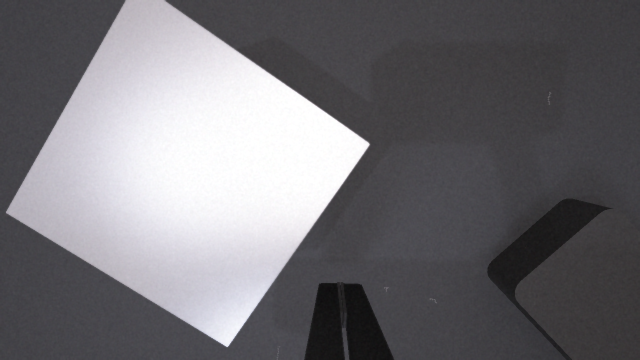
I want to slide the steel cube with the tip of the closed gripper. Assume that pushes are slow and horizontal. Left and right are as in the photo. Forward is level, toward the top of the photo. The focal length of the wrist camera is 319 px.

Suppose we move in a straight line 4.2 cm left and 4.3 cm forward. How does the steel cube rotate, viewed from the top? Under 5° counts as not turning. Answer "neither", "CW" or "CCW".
CW

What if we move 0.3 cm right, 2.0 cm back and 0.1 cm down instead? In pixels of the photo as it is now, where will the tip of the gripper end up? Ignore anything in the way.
[347, 333]

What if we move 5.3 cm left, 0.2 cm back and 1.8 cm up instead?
[182, 320]

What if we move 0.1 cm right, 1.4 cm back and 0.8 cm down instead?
[340, 311]
